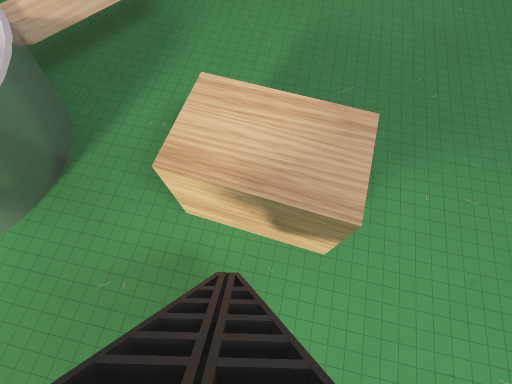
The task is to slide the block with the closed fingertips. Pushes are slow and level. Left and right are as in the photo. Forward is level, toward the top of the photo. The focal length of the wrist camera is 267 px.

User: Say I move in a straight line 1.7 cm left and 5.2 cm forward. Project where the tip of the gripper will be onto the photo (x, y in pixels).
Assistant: (196, 172)

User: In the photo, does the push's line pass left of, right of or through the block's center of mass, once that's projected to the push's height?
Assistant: Left of it

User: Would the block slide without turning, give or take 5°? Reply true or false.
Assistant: false
